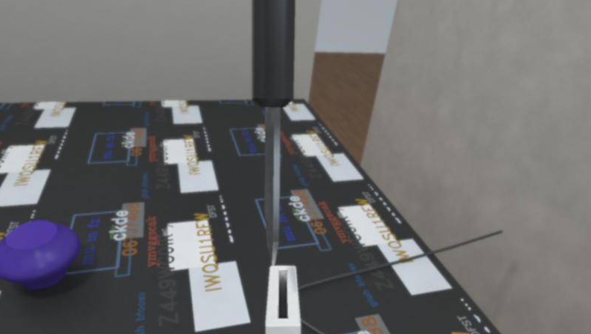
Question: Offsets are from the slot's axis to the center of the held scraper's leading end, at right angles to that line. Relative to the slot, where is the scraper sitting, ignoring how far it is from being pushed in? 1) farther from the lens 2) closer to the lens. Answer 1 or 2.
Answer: 1

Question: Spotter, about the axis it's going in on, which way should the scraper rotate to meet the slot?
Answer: Clockwise

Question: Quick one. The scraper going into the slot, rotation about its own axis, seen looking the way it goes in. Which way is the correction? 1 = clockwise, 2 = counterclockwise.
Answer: 1

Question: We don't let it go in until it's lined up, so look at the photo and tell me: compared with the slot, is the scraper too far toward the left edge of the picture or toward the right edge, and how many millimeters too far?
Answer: Toward the left edge, 3.2 mm

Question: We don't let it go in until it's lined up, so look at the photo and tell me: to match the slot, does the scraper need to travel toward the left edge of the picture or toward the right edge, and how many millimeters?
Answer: Toward the right edge, 3.2 mm
